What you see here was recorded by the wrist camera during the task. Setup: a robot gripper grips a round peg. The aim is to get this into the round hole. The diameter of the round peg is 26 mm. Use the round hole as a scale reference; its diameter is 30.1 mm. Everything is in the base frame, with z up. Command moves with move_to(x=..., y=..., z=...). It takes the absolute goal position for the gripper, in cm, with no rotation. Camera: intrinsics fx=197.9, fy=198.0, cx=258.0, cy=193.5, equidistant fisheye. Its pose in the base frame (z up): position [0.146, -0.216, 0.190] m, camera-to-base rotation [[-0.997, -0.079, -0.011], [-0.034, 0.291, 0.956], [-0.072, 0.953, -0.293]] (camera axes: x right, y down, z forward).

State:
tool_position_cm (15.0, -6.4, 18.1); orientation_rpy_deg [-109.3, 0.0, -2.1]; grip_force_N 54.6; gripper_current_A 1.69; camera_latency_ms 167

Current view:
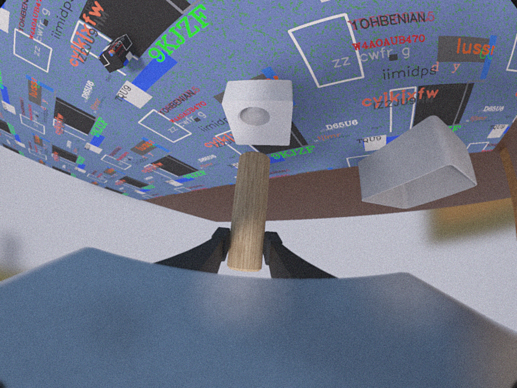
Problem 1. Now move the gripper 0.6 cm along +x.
move_to(x=15.6, y=-6.4, z=18.1)
